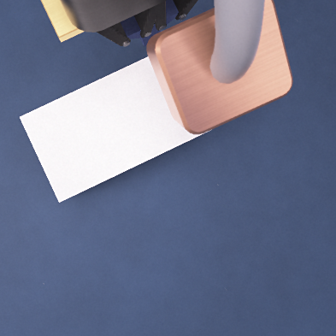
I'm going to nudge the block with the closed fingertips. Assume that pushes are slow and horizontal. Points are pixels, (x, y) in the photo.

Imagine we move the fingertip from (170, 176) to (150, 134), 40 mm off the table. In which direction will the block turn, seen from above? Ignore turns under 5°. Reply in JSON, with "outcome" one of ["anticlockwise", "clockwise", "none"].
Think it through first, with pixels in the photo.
In the photo, it goes mostly up.
The center of mass is at (119, 126).
The push's line passes right of the center of mass.
Pushing up, right of the center of mass, turns it counterclockwise.
Answer: {"outcome": "anticlockwise"}
